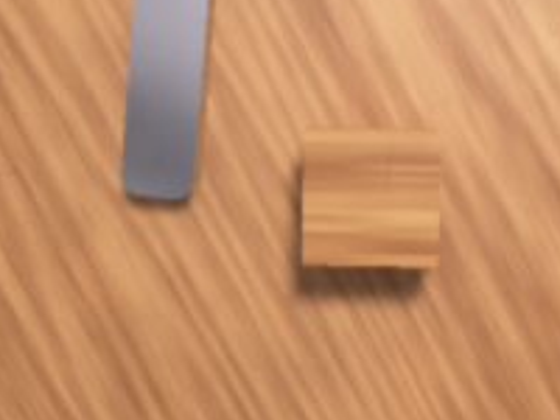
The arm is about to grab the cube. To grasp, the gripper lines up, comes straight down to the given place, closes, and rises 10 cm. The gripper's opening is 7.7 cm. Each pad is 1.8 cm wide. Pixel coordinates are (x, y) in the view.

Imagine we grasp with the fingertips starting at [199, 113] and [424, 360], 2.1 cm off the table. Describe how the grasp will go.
It slips out as the fingers close.
